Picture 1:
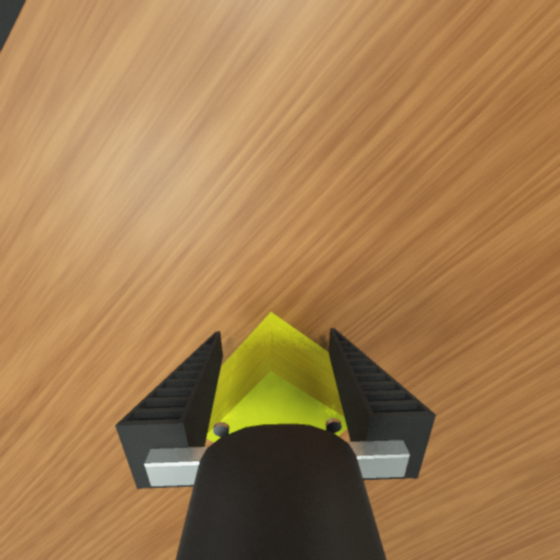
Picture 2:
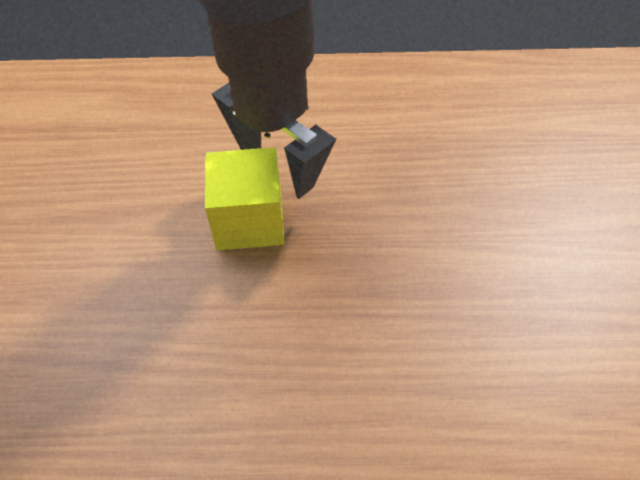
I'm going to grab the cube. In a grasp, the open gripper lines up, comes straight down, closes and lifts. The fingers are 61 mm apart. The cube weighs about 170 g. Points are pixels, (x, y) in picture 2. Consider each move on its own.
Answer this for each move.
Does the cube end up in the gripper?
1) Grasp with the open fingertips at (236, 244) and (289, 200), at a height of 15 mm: No
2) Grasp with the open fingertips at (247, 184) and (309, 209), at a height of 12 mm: No
